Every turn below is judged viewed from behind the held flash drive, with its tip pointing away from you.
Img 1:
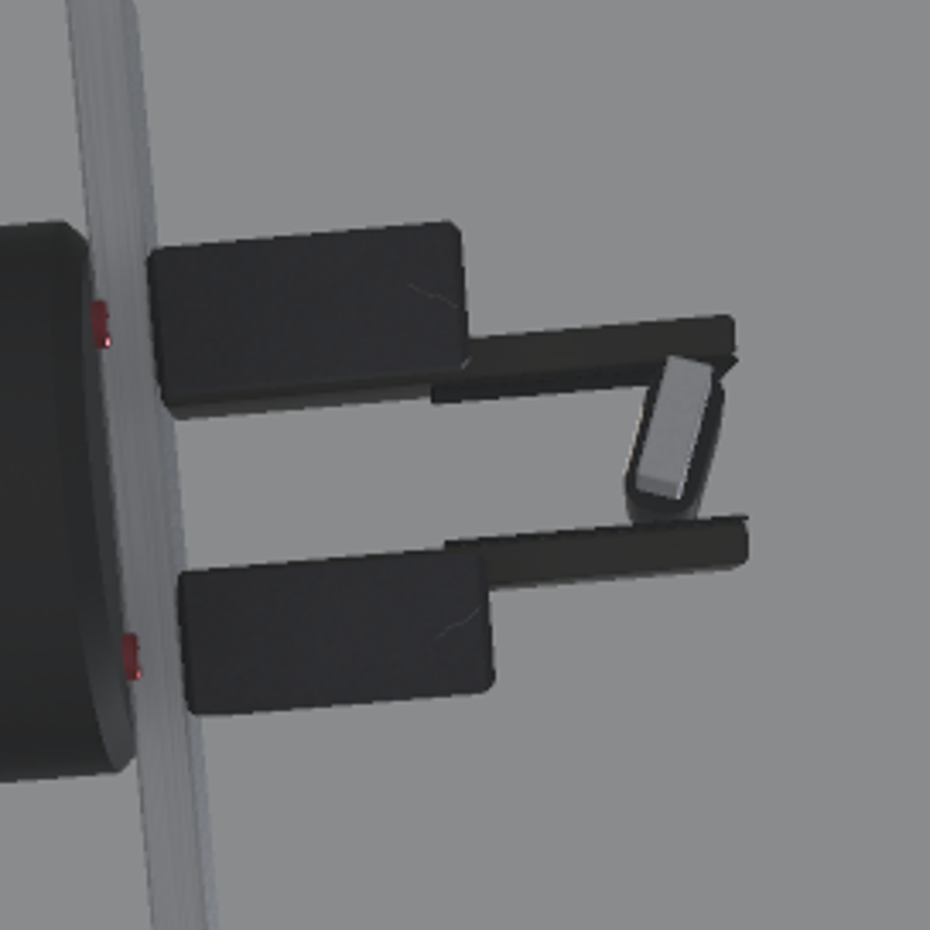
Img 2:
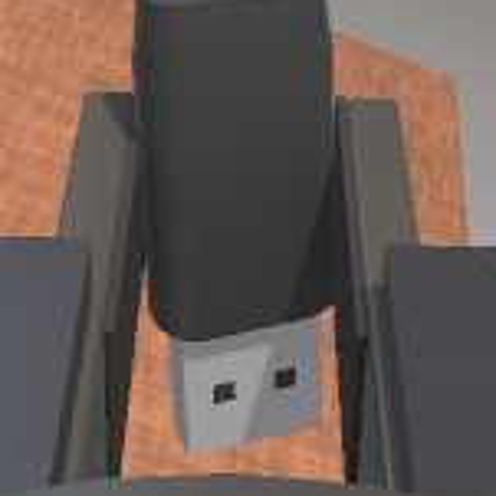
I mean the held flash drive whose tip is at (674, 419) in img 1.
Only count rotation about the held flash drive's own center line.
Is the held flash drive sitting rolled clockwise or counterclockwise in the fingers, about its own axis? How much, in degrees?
counterclockwise, 19°
